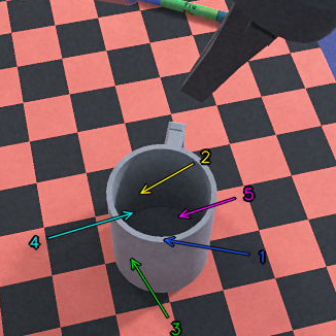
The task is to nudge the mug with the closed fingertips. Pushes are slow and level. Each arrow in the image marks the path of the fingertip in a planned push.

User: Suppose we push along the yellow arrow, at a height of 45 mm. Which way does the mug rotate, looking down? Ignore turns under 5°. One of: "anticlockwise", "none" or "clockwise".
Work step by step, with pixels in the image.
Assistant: The push goes from (193, 163) to (141, 192).
In the image, it goes mostly left.
The center of mass is at (162, 216).
The push's line passes above the center of mass.
Pushing left, above the center of mass, turns it counterclockwise.
Answer: anticlockwise
